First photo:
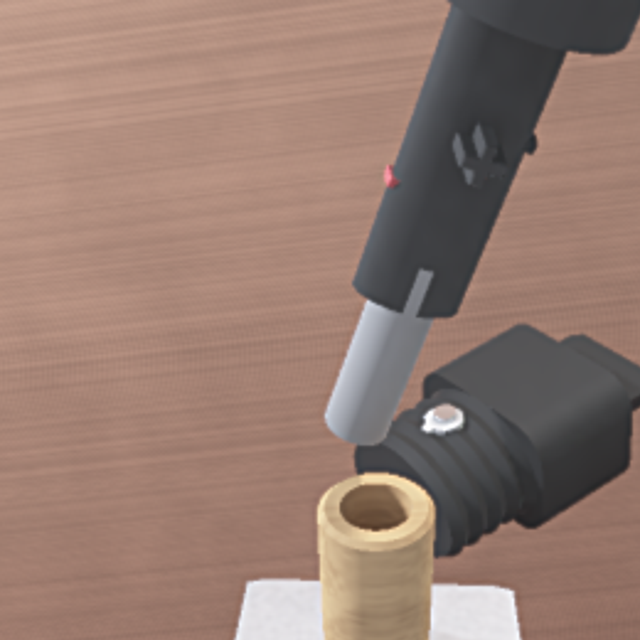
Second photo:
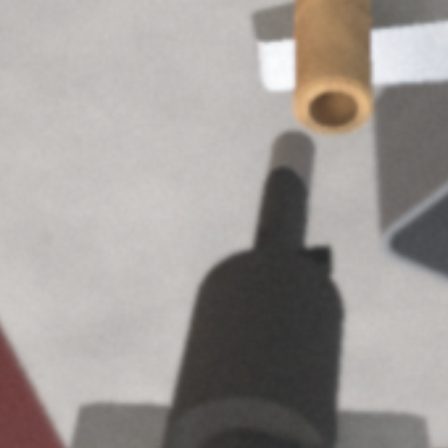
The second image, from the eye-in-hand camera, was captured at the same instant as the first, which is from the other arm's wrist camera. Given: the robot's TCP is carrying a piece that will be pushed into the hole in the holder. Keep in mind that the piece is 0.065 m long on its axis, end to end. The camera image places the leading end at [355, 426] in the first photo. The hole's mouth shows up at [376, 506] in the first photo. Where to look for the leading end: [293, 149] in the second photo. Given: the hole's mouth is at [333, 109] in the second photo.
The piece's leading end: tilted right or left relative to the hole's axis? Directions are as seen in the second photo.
Right
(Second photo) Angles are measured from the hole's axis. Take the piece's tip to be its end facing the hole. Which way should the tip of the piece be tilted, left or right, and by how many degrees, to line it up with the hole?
Left, 3.2 degrees
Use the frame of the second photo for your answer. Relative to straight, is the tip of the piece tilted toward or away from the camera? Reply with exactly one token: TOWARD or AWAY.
AWAY
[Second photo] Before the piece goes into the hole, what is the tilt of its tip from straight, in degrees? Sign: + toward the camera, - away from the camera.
-18.3°
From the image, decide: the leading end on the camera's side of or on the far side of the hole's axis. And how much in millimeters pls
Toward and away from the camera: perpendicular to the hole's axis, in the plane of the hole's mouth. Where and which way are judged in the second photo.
Far side, 1.6 mm
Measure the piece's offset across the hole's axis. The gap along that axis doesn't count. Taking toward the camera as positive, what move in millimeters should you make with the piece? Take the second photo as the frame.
1.6 mm
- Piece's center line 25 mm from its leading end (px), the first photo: [503, 46]
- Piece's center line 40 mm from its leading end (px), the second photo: [254, 410]
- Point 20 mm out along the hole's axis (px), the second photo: [334, 275]
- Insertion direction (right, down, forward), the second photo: [0.05, -0.82, 0.57]
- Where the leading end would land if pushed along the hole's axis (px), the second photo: [294, 122]
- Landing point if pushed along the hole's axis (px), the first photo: [355, 469]
